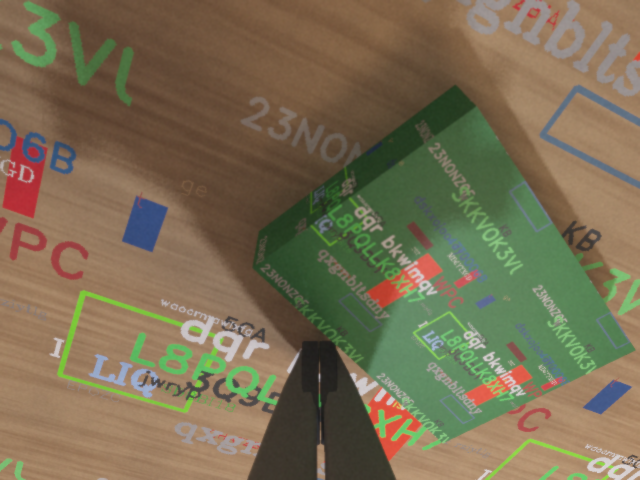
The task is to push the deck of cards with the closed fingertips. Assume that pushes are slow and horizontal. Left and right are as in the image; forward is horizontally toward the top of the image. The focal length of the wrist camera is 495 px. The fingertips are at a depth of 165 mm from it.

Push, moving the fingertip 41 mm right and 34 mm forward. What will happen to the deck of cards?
It slides along with almost no turn.

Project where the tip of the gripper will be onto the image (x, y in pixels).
(456, 277)

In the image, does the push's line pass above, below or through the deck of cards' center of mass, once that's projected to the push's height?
Through it
